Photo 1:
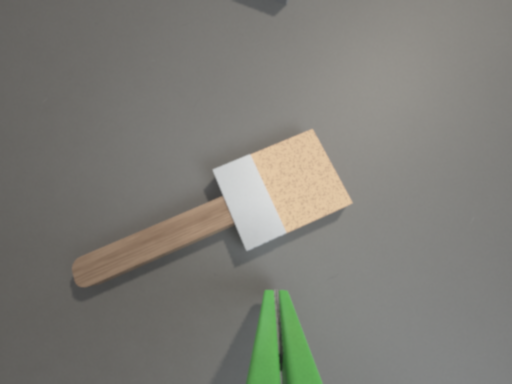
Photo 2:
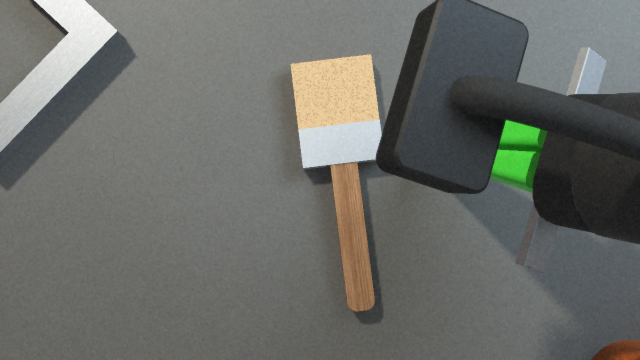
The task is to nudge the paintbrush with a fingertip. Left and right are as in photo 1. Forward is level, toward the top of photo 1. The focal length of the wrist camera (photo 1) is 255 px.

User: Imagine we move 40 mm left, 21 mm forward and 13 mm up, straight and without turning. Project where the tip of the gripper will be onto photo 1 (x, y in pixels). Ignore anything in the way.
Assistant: [203, 259]

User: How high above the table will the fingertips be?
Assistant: 22 mm

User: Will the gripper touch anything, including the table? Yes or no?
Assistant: No

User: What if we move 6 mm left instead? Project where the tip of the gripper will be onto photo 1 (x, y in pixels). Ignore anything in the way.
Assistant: [264, 297]

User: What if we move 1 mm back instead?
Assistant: [275, 299]
